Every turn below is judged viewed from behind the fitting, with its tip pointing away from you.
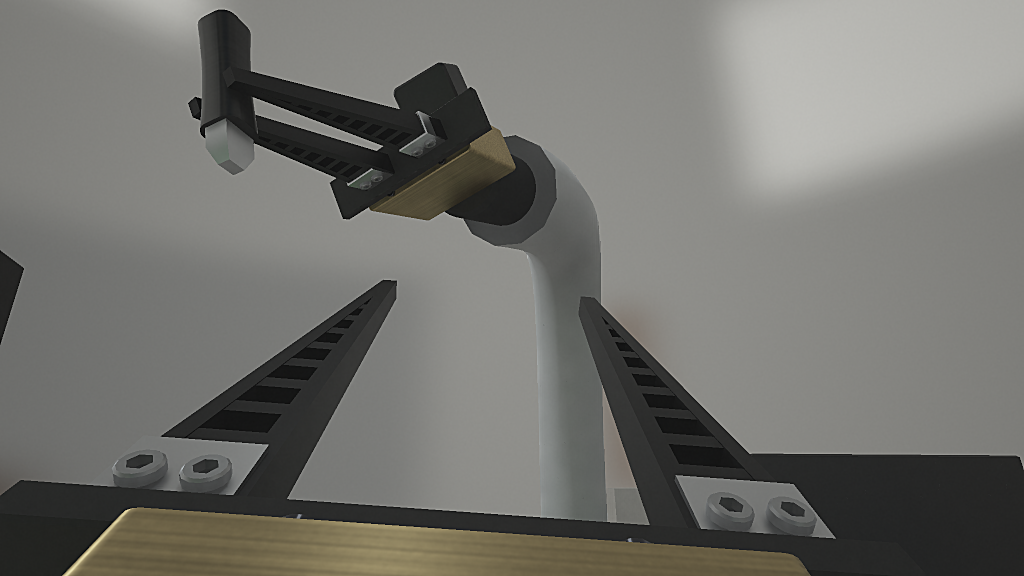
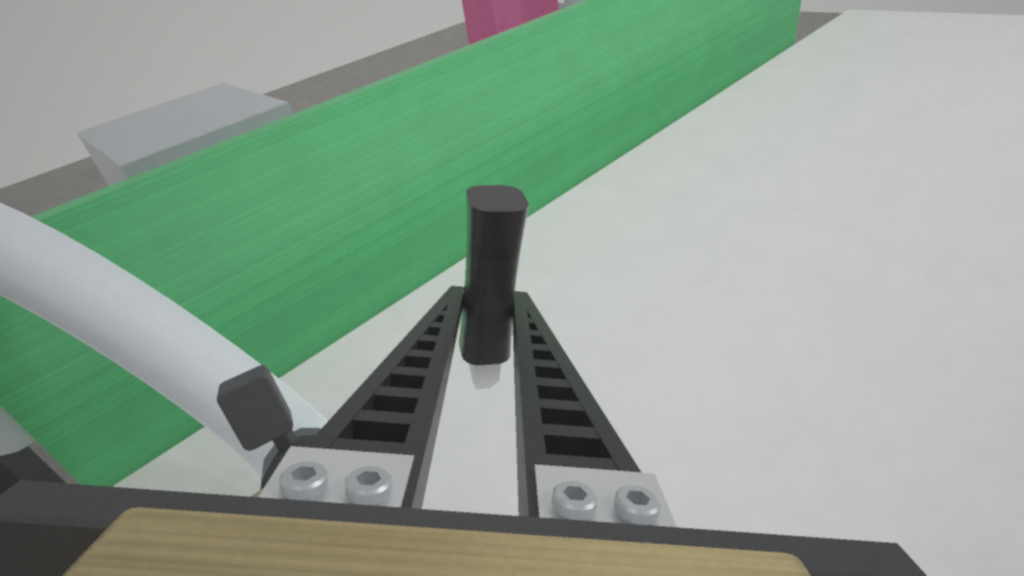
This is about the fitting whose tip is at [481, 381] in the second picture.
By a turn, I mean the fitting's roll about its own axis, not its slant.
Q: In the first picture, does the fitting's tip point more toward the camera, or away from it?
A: Toward
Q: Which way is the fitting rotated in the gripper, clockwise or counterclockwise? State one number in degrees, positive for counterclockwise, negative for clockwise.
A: 13
